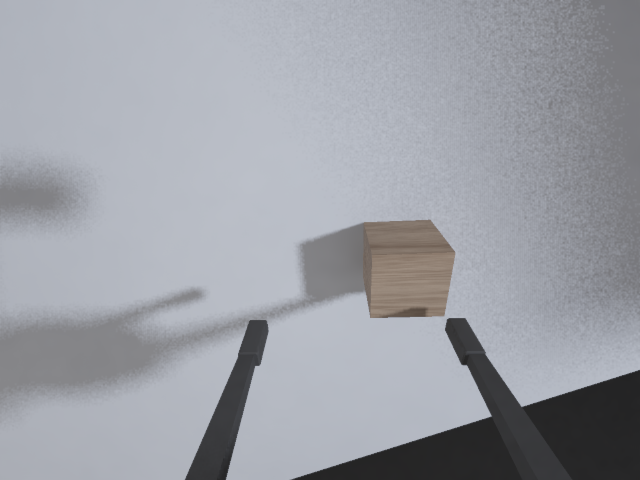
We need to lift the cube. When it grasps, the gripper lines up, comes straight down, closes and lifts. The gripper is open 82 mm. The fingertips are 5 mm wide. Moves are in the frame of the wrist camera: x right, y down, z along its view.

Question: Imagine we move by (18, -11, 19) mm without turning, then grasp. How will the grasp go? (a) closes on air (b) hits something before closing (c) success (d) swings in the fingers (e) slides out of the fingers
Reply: c

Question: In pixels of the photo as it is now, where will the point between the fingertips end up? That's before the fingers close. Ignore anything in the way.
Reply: (386, 293)
